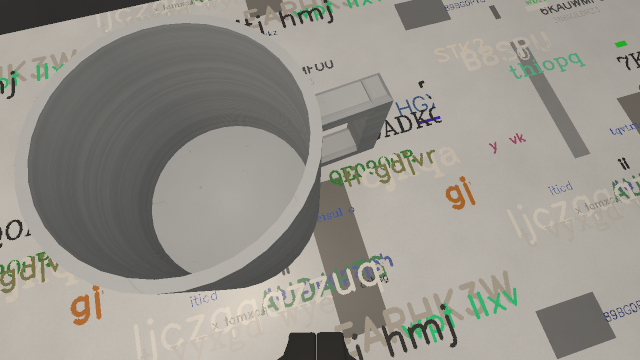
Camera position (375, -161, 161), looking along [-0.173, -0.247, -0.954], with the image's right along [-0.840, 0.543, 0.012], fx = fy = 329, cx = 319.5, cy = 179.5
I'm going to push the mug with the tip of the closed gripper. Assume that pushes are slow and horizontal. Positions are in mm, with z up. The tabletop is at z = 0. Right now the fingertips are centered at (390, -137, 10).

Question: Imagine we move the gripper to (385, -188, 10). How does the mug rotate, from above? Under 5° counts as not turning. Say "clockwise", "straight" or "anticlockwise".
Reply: straight
